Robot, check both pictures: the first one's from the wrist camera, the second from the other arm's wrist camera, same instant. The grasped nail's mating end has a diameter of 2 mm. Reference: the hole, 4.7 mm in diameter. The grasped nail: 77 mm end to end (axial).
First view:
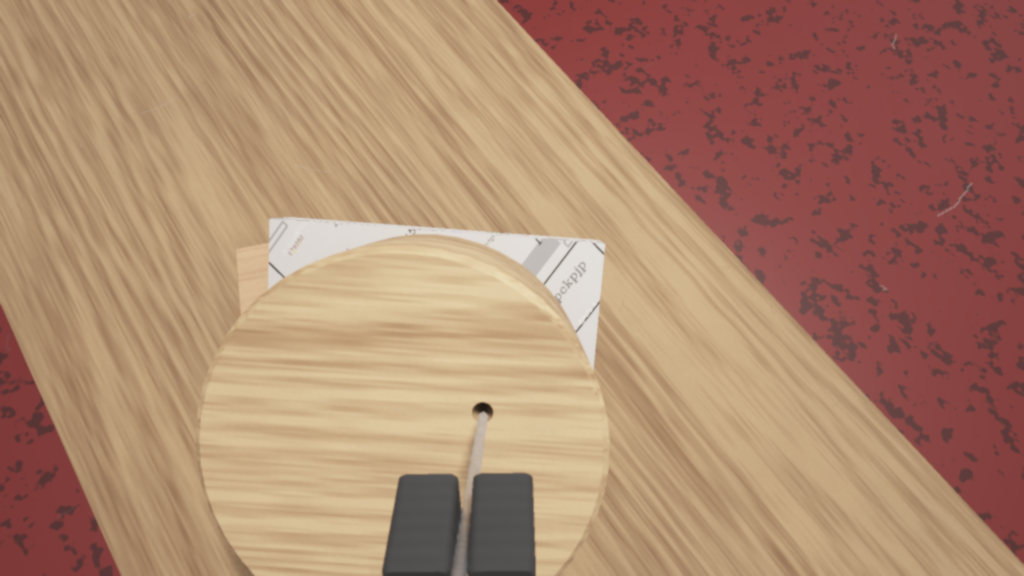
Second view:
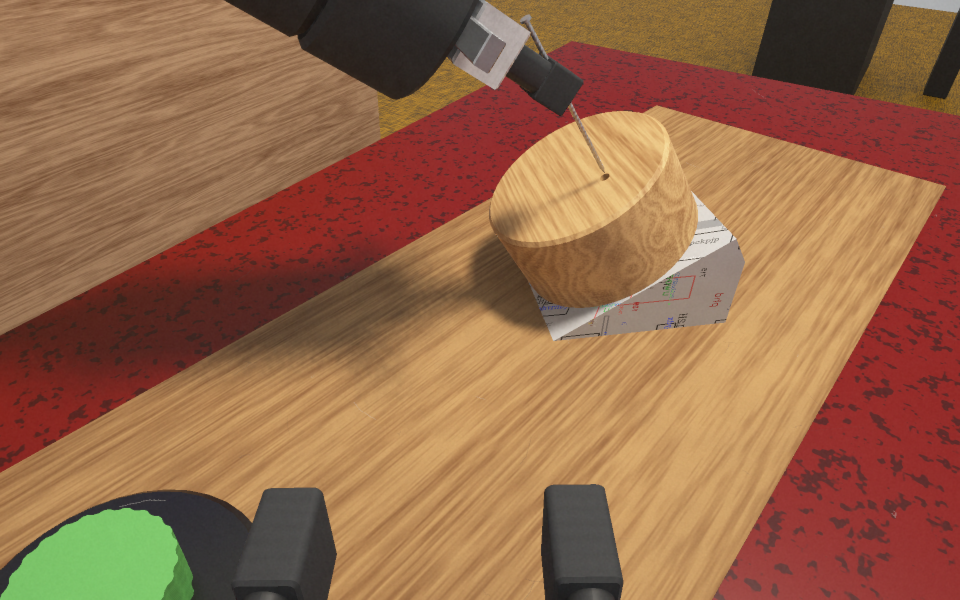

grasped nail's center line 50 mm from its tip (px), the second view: [556, 78]
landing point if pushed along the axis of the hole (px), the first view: [484, 409]
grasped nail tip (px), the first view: [483, 412]
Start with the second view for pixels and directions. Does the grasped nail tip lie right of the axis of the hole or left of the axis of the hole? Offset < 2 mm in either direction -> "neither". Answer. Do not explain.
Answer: neither
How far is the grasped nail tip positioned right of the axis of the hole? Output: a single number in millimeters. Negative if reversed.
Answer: 0.8
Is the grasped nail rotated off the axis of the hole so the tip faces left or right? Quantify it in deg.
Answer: 0°
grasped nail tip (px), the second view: [604, 172]
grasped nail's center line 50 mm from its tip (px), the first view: [464, 536]
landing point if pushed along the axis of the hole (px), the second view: [606, 176]
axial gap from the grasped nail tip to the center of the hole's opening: 2.2 mm
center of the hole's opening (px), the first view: [482, 412]
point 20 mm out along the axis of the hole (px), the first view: [477, 448]
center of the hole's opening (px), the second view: [604, 177]
